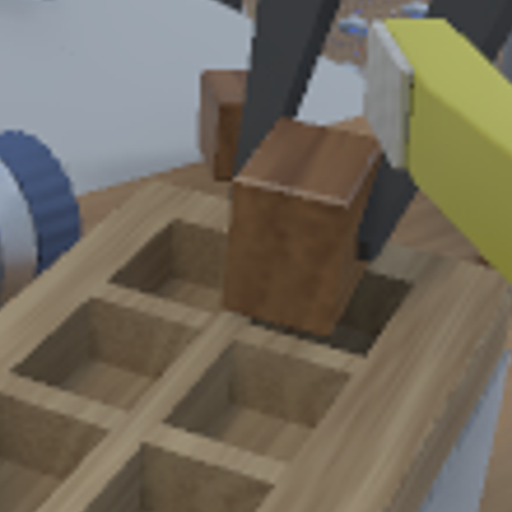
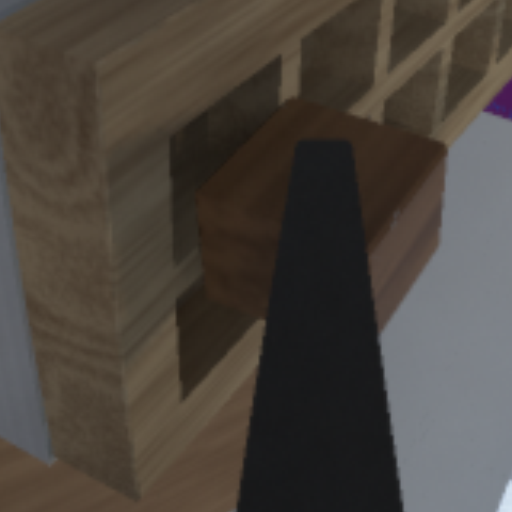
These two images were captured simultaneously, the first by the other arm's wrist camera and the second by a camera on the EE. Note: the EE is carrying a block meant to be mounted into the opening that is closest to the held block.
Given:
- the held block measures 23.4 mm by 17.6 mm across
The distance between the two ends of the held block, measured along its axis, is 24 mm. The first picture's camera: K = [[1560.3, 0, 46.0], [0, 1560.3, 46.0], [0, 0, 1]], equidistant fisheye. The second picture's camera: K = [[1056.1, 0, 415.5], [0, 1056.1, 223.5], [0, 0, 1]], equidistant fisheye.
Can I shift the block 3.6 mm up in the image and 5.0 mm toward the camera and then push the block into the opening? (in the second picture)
Not yet. Roll the block 4.9° clockwise, as seen from its tail end. Then make that move, and push it straight in.
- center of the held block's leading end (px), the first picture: (296, 289)
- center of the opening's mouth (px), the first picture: (333, 303)
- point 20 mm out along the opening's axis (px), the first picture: (347, 191)
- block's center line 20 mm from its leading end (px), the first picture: (310, 178)
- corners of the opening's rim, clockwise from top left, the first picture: (305, 253), (415, 283), (364, 357), (246, 323)
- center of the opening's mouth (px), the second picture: (228, 157)
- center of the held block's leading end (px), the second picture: (245, 193)
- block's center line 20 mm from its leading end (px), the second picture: (381, 240)
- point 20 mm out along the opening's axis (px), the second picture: (366, 208)
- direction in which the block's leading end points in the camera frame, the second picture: [-0.91, -0.31, 0.28]
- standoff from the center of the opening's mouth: 1.6 mm
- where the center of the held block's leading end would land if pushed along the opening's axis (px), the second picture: (234, 189)
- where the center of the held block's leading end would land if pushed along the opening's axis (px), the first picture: (295, 297)
